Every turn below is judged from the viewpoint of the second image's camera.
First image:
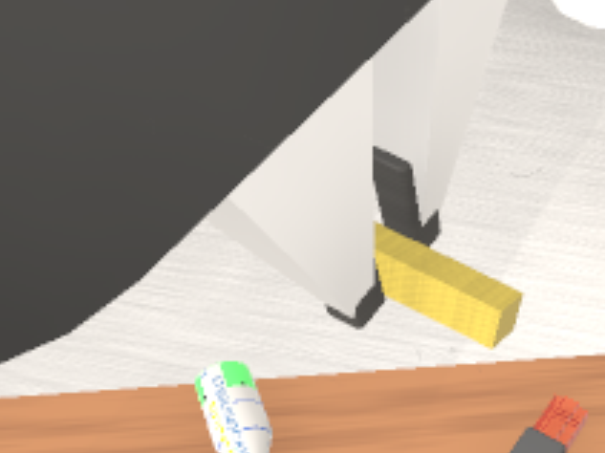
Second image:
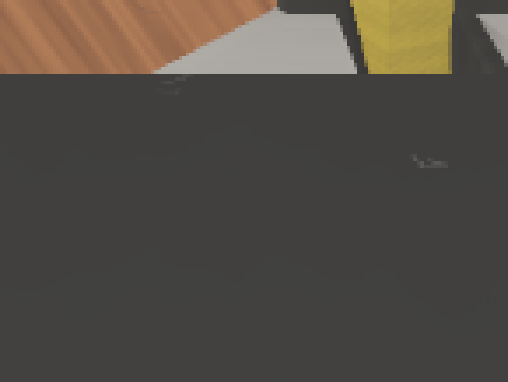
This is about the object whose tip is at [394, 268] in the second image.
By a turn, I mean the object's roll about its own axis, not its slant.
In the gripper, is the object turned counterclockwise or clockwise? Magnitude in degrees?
counterclockwise, 26°
